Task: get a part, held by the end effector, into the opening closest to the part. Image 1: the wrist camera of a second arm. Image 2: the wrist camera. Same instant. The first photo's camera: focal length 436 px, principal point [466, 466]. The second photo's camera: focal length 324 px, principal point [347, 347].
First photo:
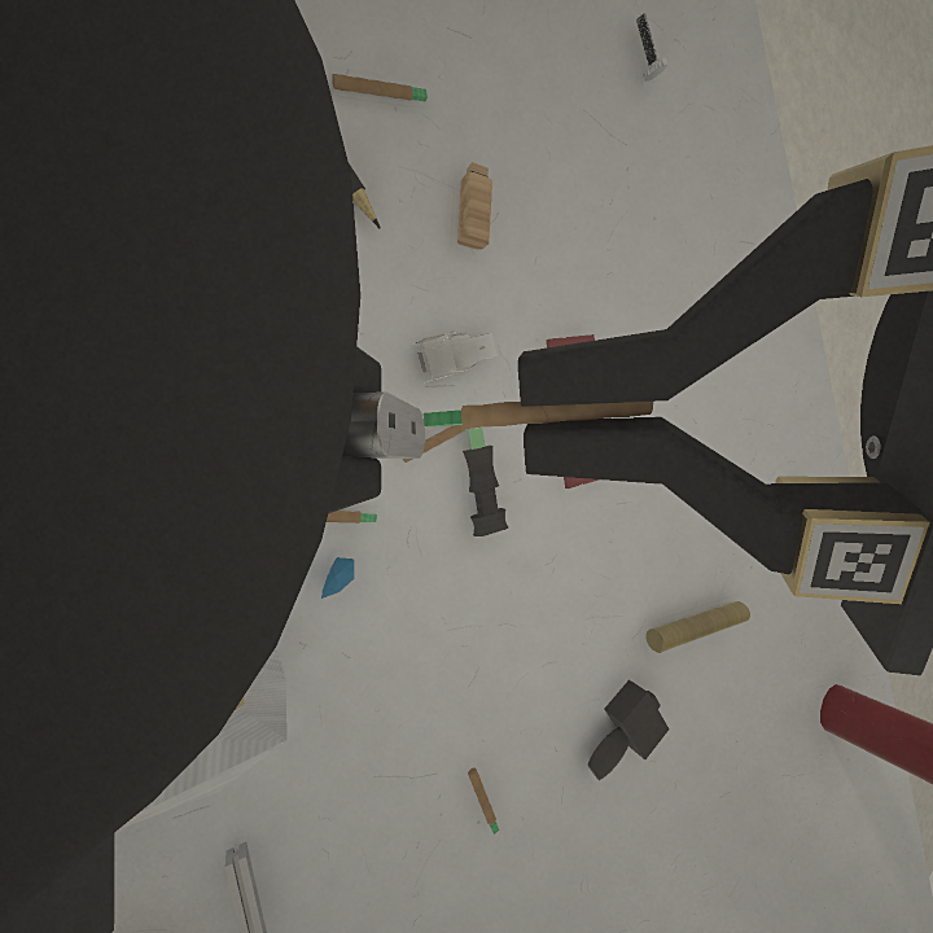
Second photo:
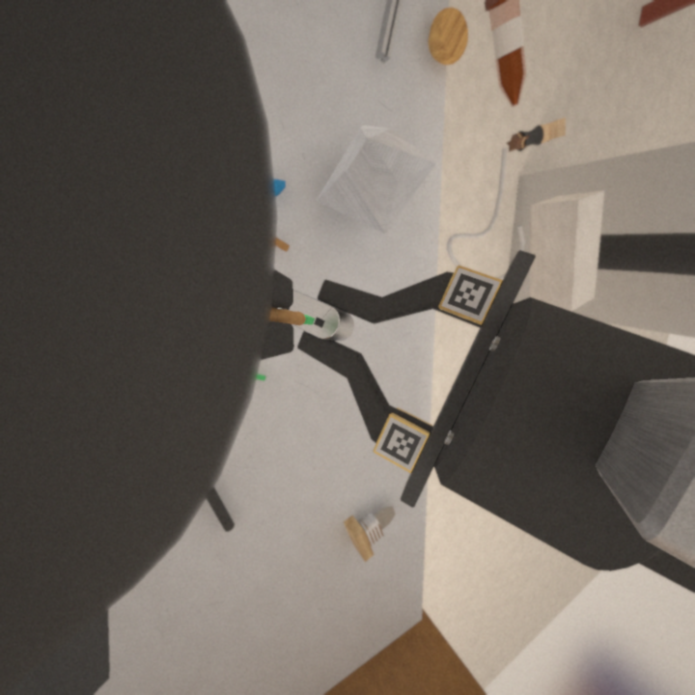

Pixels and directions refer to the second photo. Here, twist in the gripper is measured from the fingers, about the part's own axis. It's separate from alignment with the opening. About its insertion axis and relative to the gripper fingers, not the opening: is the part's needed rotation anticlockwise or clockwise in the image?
anticlockwise
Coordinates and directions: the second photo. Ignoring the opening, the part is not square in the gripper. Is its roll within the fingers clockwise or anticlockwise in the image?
Clockwise
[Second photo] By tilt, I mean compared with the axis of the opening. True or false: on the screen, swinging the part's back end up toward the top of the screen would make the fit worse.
False
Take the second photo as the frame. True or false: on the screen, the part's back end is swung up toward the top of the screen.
False
